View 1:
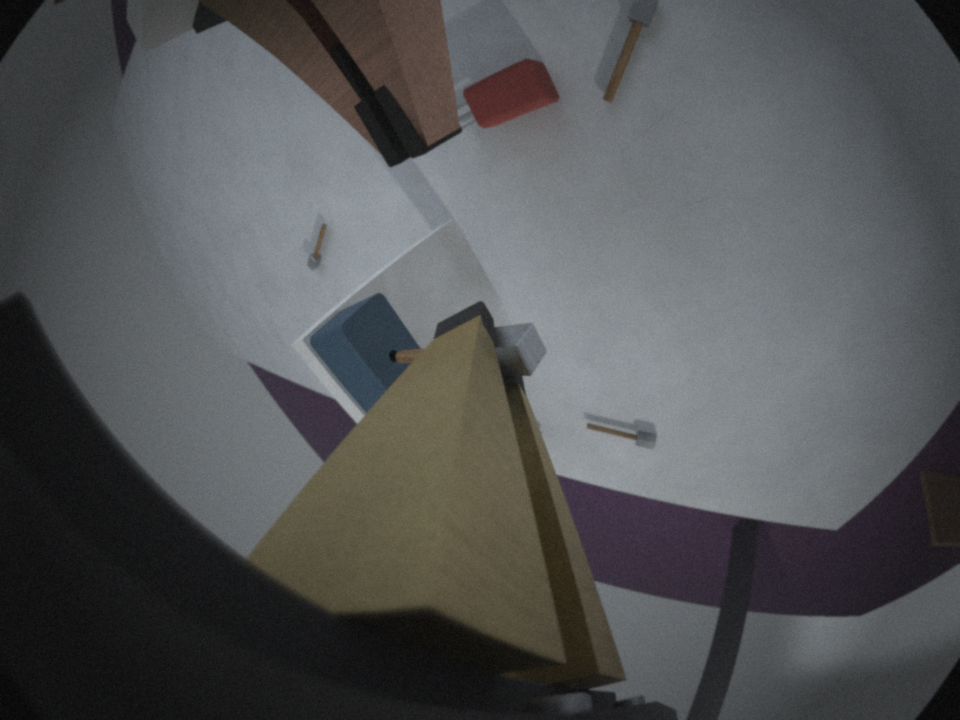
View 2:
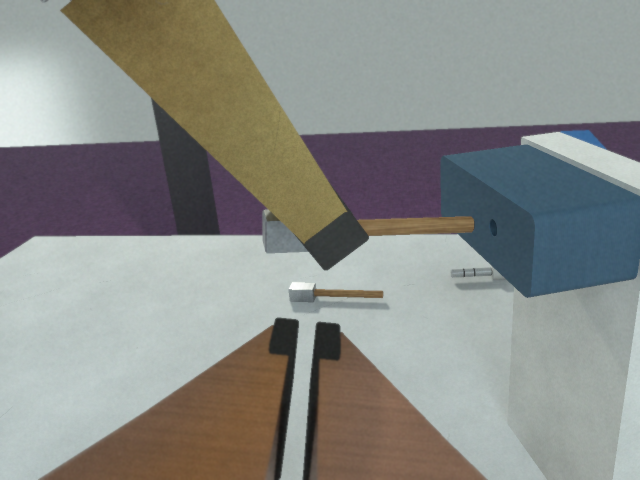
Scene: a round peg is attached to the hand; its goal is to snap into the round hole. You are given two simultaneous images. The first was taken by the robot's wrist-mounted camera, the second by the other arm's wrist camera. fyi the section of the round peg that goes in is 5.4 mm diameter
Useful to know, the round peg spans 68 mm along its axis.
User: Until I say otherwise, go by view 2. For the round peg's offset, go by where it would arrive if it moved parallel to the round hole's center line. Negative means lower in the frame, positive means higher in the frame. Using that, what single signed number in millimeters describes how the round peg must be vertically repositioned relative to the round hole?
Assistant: -2.3 mm
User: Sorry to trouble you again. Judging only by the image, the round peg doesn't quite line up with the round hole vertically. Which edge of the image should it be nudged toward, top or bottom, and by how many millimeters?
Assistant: Bottom, 2.3 mm
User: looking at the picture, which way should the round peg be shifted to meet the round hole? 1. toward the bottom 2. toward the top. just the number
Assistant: 1
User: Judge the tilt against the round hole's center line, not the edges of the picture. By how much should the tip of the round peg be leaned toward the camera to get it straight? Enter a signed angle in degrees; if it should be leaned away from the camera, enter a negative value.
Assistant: 3°
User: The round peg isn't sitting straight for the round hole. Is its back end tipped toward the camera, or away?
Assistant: Toward
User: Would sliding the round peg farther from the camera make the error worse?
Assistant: No
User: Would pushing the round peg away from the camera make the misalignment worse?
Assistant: No
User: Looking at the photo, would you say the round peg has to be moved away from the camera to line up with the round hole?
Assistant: Yes
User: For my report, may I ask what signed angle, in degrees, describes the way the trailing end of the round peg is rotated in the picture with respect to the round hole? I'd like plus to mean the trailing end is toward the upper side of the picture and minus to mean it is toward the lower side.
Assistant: +6°
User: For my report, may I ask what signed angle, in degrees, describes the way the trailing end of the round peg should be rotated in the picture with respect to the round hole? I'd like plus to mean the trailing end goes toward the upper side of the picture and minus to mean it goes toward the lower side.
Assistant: -6°
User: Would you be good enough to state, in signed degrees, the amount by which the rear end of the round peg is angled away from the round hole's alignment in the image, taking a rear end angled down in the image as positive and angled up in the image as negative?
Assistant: -6°
